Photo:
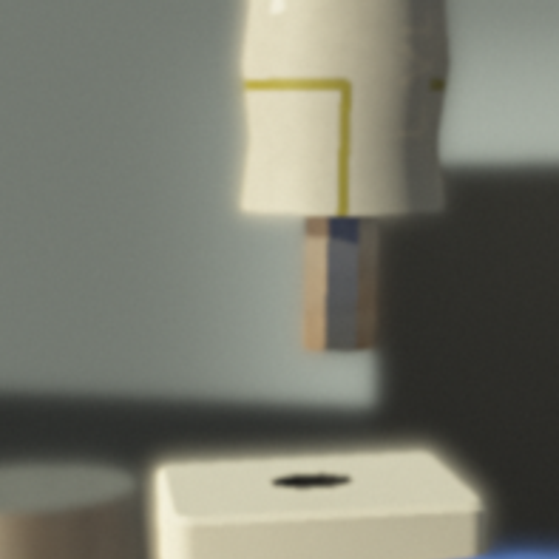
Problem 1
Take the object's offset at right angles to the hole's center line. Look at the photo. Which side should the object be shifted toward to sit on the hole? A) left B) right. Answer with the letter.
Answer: A
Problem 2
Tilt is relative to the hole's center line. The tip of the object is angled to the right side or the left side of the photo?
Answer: It is angled to the left side.
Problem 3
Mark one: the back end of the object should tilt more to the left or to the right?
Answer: left
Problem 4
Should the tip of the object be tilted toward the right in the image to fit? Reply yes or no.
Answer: yes
